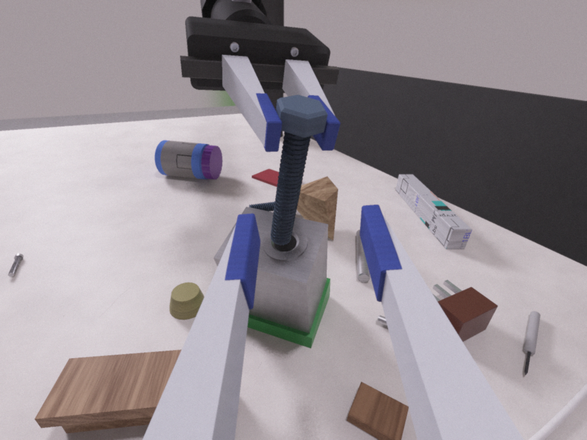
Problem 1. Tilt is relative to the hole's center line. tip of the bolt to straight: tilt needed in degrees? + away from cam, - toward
+2°
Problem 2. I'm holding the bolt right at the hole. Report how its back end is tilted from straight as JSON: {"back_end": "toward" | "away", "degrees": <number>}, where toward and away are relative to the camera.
{"back_end": "away", "degrees": 2}
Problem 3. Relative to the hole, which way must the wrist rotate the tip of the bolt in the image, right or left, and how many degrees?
Right, 12 degrees
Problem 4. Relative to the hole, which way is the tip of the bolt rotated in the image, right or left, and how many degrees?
Left, 12 degrees
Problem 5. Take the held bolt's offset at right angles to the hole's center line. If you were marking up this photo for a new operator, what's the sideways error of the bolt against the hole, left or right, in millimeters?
Left, 2.3 mm
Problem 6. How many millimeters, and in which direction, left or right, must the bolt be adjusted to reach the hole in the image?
2.3 mm, right
